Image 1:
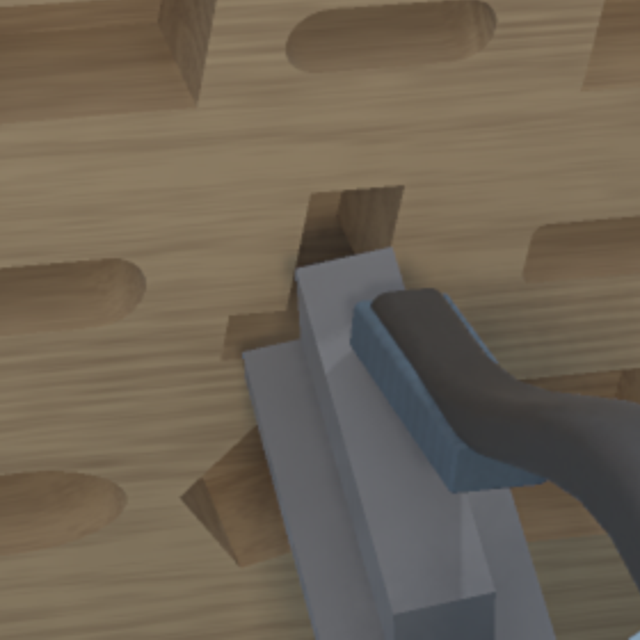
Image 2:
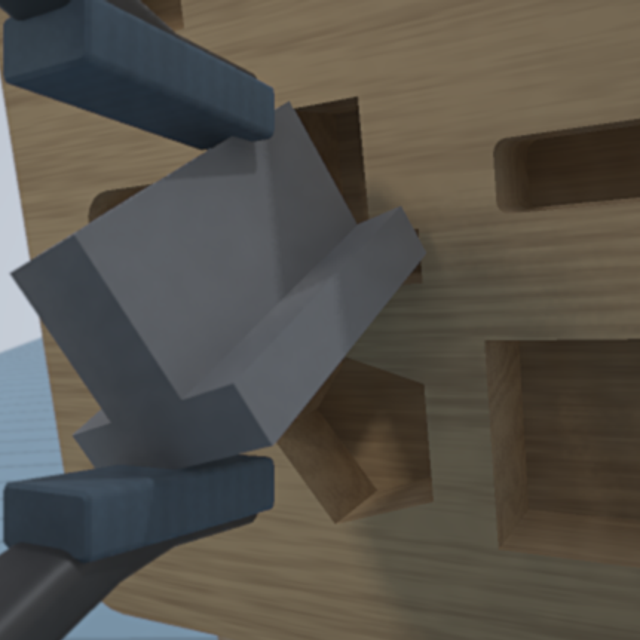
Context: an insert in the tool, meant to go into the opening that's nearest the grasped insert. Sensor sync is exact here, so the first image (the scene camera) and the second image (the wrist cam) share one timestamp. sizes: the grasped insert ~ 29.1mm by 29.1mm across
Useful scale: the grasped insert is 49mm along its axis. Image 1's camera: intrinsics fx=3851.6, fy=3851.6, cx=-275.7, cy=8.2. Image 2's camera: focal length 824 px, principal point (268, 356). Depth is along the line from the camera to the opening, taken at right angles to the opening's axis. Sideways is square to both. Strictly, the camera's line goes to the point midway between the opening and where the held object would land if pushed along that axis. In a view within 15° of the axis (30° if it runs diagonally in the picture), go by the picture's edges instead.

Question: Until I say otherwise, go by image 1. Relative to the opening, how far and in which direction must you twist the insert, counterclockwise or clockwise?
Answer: Twist it 16.6° clockwise.

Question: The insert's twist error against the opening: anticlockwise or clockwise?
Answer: The twist error is anticlockwise.

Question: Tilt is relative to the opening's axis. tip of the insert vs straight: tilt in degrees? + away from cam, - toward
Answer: -16.4°

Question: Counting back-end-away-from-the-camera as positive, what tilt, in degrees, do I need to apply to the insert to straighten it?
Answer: -16.4 degrees

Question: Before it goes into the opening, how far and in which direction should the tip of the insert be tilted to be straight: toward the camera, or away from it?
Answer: 16.4° away from the camera

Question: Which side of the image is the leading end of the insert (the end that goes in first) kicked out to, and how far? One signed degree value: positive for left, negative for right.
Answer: -8.6°

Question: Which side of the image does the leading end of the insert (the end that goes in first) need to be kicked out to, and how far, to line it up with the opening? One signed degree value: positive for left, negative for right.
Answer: 8.6°

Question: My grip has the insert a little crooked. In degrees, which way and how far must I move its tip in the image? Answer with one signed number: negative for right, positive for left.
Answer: 8.6°

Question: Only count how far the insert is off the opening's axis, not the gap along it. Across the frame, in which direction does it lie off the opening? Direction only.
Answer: left

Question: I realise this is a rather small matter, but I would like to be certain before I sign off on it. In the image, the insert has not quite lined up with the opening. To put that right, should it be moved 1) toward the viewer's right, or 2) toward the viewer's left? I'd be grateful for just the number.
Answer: 1

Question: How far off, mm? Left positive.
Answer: 1.2 mm
